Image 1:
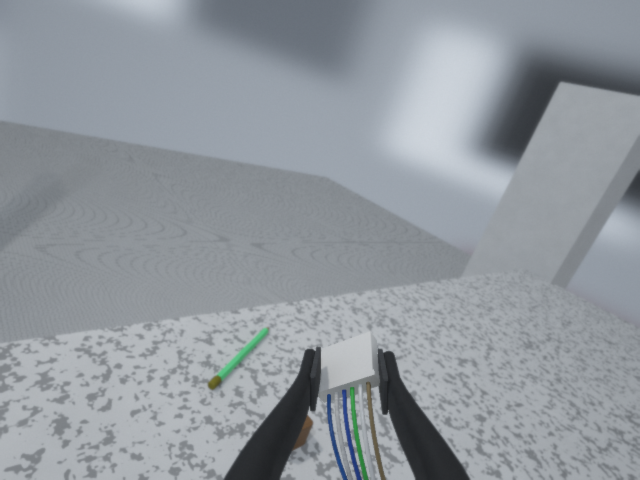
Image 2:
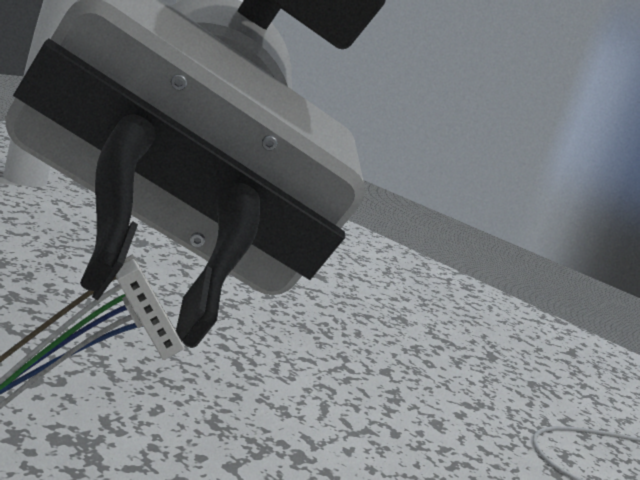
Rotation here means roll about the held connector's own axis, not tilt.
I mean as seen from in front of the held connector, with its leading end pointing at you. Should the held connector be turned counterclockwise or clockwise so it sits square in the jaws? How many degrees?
counterclockwise, 30 deg
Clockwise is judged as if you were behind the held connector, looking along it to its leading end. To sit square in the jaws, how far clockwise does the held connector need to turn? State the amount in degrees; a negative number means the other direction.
30
